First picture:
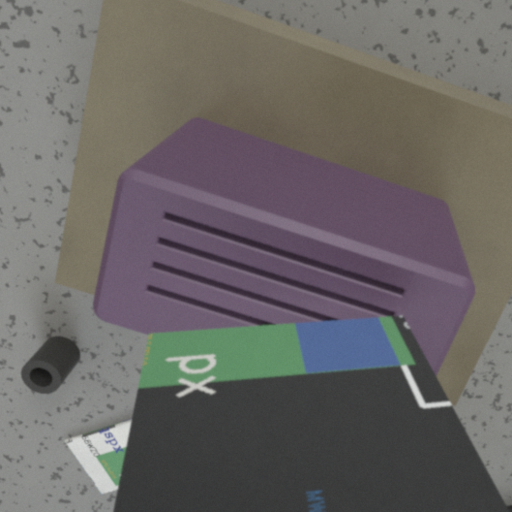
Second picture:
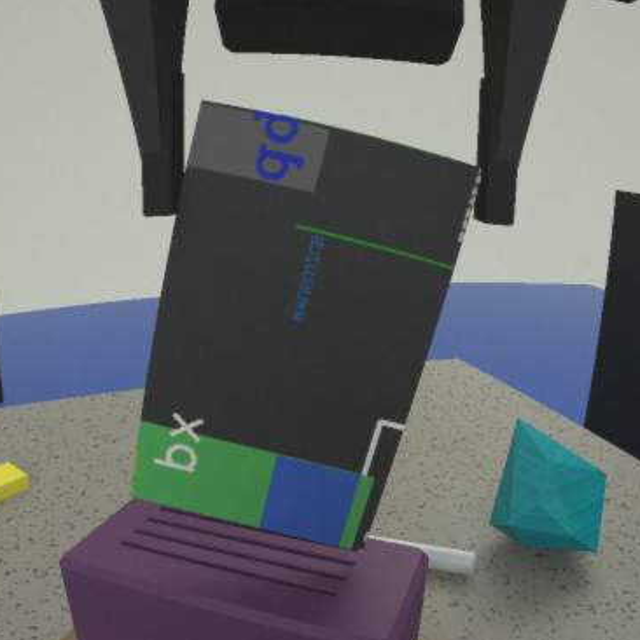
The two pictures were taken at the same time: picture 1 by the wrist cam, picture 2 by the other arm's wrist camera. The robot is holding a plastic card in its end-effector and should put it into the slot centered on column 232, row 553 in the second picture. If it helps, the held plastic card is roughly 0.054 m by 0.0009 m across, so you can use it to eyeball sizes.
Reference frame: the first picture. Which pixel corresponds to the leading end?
(280, 325)
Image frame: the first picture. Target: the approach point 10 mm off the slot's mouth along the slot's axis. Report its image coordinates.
(263, 325)
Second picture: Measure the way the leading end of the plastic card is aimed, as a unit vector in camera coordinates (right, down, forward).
[-0.24, 0.87, 0.44]
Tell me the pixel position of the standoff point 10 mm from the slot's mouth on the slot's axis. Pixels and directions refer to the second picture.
(230, 515)
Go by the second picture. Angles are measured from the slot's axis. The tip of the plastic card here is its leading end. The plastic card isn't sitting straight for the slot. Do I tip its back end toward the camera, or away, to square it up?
Away
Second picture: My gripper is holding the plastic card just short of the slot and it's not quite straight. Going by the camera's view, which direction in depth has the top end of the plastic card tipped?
Toward the camera
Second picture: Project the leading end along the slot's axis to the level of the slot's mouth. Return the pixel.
(247, 555)
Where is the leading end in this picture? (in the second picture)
(245, 524)
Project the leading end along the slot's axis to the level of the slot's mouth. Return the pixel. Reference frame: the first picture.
(285, 306)
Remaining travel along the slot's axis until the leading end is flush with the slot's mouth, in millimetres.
8 mm
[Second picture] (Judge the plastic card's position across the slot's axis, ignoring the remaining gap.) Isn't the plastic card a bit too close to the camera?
Yes
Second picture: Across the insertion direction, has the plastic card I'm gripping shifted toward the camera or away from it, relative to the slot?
It has shifted toward the camera.
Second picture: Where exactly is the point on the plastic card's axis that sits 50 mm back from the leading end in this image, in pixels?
(297, 308)
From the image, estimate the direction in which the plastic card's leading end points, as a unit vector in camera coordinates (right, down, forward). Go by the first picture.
[-0.19, -0.37, 0.91]
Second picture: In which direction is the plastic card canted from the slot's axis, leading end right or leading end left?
left
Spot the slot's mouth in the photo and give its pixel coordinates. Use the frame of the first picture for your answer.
(270, 302)
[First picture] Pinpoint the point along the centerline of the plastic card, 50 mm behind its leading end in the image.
(312, 505)
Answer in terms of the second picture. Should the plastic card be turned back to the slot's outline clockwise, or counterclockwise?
clockwise
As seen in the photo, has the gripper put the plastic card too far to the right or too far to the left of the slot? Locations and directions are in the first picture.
It has put it too far to the right.
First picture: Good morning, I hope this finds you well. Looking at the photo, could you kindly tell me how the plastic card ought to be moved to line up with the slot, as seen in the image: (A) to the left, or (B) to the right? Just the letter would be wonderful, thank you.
A
